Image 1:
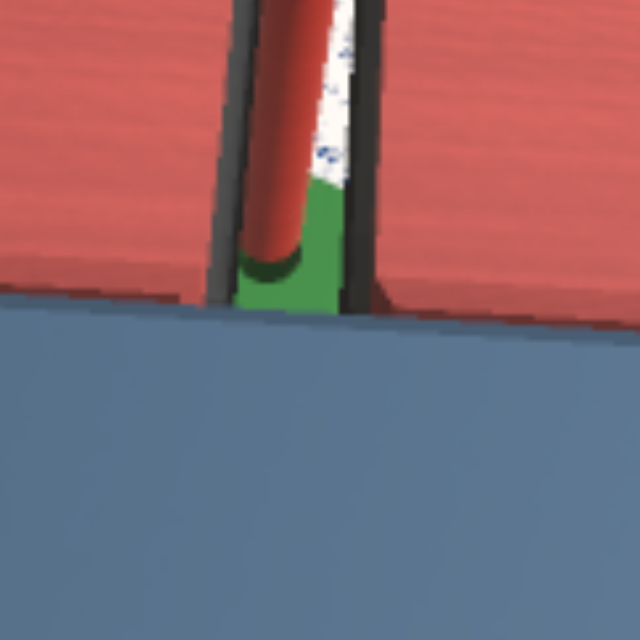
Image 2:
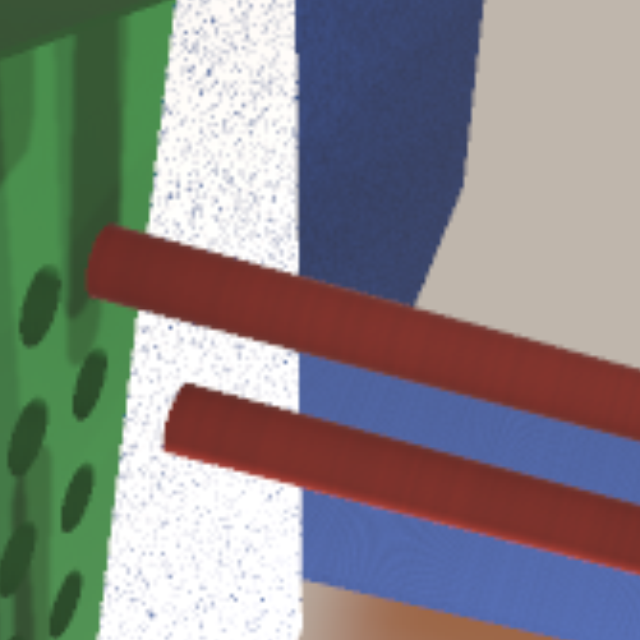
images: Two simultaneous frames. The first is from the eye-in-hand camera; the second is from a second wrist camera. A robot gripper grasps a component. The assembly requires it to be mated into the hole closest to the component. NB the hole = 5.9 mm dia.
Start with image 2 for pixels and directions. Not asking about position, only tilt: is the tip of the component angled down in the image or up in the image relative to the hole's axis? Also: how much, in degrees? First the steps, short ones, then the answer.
Tip at (176, 417)
30 mm back along its center line: (565, 520)
If it were straight, that would be at (566, 514)
The difference has a component of 5.4 px down in the image
At about 12.28 px/mm, that's 5.4 / 12.28 = 0.4 mm
Its back end leans asin(0.4 / 30) = 1° that way, so its tip points up in the image
=> Up, 1 degree
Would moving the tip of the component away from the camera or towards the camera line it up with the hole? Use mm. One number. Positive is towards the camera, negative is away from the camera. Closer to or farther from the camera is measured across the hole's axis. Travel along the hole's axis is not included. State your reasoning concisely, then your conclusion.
Image 2: tip at (176, 417), hole at (90, 383)
Image 1: tip at (268, 230), hole at (268, 251)
Let g be the gap along the axis, d the offset away from image 2's camera, and s the offset downward in image 2
s ≈ 0.9 mm
In image 2 it looks 6.2 mm out along the axis: 0.95 g + 0.3 d = 6.2
In image 1 it looks -0.1 mm across the axis (right is positive): 0.79 d + 0.62 s = -0.1
Solving: g = 6.8 mm, d = -0.8 mm
=> -0.8
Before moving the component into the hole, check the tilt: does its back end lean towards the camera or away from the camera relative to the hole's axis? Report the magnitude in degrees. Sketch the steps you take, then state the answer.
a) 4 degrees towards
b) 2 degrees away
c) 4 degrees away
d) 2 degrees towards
If it were straight, the component would be seen about 75° from end-on
It's seen about 77° from end-on
Its back end leans 77 - 75 = 2° away from the camera, so its tip points towards the camera
=> b
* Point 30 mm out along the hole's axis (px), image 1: (276, 78)
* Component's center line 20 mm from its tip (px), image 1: (282, 112)
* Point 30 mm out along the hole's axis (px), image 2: (486, 483)
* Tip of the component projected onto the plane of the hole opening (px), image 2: (83, 394)
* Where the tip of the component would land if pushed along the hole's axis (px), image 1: (266, 265)
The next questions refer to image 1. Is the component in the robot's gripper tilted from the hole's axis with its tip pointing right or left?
Left
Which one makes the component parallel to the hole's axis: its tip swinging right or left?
Right
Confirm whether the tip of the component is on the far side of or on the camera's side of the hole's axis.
Camera's side
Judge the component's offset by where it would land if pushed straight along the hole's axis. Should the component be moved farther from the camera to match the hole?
Yes
